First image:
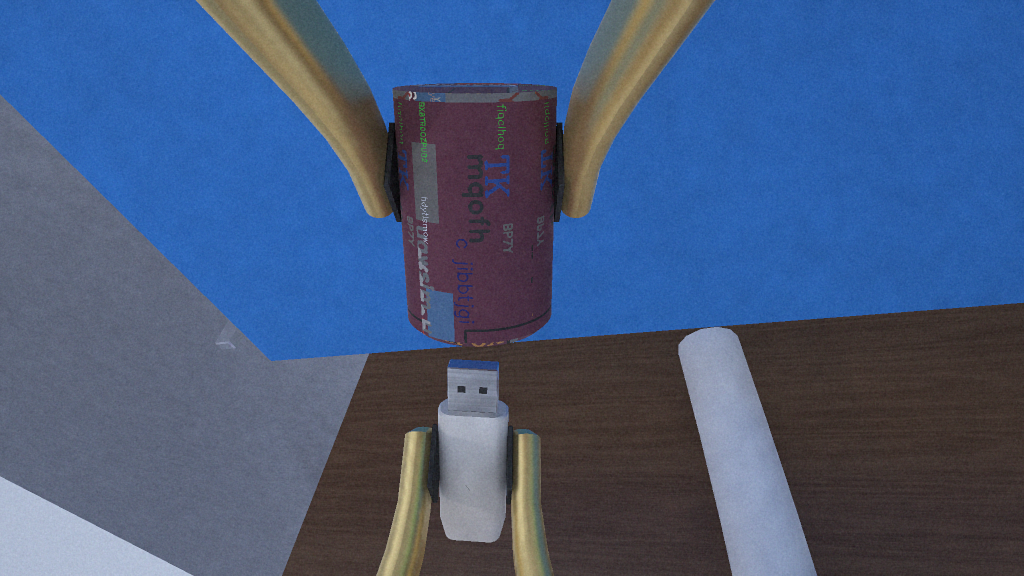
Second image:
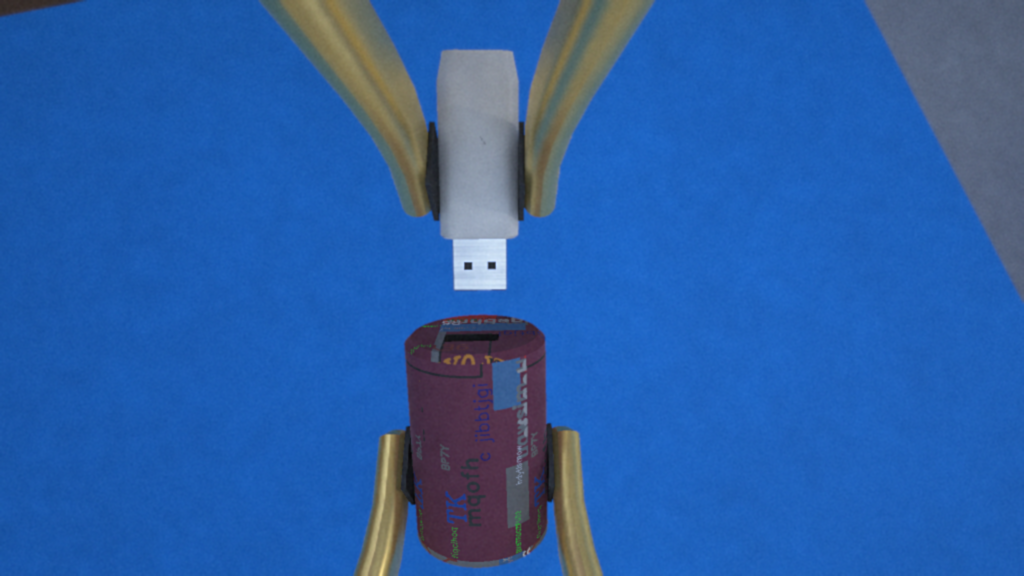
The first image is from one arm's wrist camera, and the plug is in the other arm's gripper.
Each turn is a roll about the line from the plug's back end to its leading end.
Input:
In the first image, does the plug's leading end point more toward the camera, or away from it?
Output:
toward

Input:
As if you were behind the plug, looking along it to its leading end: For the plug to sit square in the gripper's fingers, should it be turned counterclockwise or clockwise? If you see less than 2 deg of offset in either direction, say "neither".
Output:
clockwise
